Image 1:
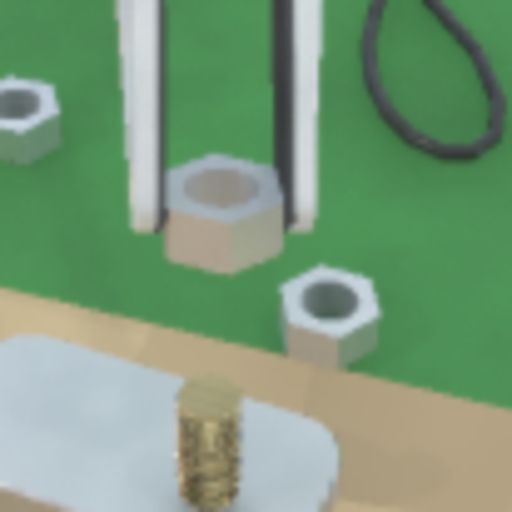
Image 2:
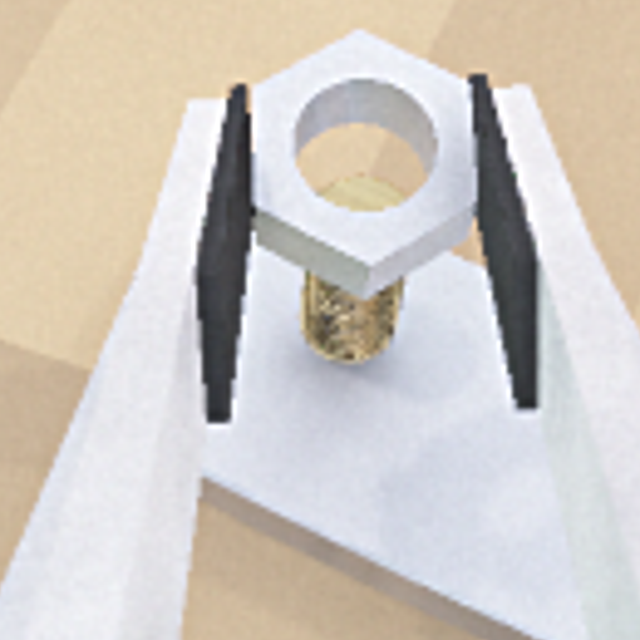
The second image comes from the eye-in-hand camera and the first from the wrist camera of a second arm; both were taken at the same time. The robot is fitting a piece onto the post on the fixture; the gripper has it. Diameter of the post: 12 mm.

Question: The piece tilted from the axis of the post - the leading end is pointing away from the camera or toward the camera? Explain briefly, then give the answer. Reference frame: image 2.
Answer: Leading end at [358, 186]
10 mm back along its center line: [364, 145]
If it were straight, that would be at [367, 130]
The difference has a component of 14.0 px toward the camera
At about 9.8 px/mm, that's 14.0 / 9.8 = 1.4 mm
Its upper end leans asin(1.4 / 10) = 8° that way, so its leading end points away from the camera
Answer: away
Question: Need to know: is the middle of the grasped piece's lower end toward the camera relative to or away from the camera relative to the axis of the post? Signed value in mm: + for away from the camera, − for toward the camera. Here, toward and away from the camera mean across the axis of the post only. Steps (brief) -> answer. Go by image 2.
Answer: Image 2: leading end at [358, 186], post at [363, 220]
Image 1: leading end at [220, 239], post at [209, 395]
Let g be the gap along the axis, d the offset away from image 2's camera, and s the offset to the right in image 2
s ≈ -1.0 mm
In image 2 it looks 3.0 mm out along the axis: 0.48 g + 0.88 d = 3.0
In image 1 it looks 26.5 mm out along the axis: 0.69 g - 0.72 d + 0.04 s = 26.5
Solving: g = 26.8 mm, d = -11.2 mm
Answer: -11.2
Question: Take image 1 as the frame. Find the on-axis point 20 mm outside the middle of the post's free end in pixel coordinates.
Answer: [210, 314]
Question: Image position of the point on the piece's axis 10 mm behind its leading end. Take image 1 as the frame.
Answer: [221, 188]
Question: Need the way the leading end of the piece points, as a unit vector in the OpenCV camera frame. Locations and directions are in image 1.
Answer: [0.00, 0.77, 0.63]
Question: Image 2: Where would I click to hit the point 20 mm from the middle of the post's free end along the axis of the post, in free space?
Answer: [378, 124]
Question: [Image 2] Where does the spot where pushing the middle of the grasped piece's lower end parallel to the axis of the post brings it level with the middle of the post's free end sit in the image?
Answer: [339, 311]
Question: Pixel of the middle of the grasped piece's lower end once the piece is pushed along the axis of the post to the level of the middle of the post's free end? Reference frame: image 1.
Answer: [219, 351]
